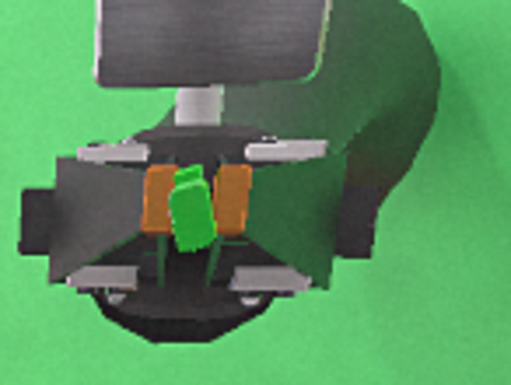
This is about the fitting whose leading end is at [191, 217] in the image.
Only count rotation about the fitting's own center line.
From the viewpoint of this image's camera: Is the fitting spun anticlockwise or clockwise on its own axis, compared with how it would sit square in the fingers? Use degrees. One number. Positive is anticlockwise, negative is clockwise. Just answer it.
+16

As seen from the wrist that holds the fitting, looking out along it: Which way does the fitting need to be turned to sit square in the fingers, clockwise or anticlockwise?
Anticlockwise

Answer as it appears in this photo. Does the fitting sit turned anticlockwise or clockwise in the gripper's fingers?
Anticlockwise
